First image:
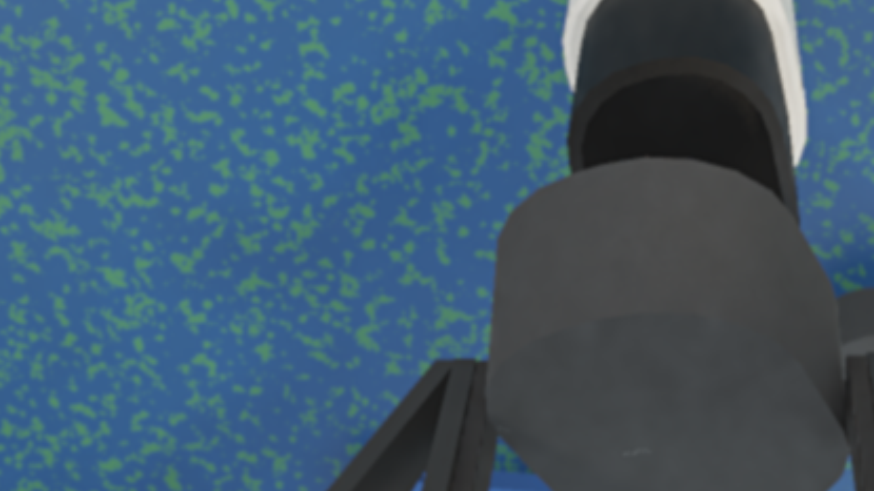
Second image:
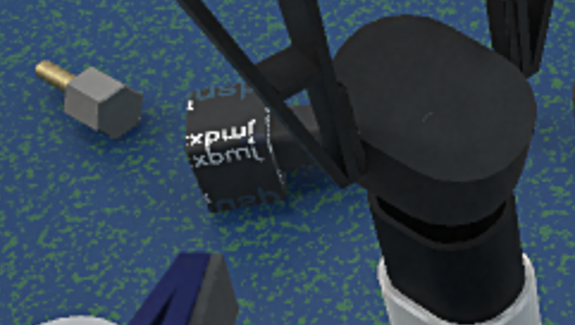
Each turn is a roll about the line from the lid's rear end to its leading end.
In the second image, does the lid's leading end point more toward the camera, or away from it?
away
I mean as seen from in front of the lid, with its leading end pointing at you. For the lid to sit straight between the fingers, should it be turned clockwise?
no
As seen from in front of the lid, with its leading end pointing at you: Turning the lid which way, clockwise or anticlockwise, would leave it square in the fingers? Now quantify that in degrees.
anticlockwise, 21°
